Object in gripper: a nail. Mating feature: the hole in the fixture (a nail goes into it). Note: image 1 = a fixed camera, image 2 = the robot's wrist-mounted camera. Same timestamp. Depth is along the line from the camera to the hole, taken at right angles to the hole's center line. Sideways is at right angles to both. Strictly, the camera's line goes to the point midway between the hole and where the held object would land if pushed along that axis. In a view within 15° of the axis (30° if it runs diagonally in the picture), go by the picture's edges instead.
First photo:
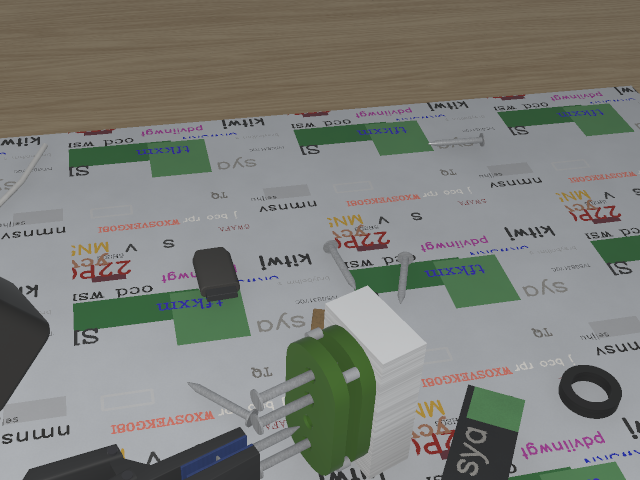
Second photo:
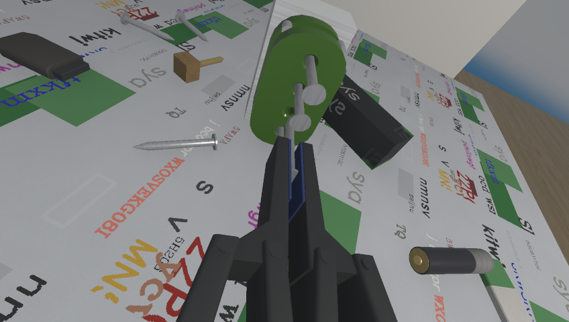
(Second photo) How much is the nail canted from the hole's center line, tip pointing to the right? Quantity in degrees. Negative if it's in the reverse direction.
+0.1
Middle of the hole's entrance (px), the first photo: (308, 421)
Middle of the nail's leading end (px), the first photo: (299, 426)
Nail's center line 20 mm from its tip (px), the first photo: (261, 445)
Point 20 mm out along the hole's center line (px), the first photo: (270, 440)
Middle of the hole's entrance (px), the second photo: (288, 111)
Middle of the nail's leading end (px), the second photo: (289, 117)
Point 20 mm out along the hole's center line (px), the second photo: (288, 136)
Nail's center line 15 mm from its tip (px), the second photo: (289, 135)
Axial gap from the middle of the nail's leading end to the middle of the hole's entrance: 5 mm
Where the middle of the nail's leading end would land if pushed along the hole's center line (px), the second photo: (289, 111)
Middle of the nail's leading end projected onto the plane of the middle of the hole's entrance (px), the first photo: (308, 422)
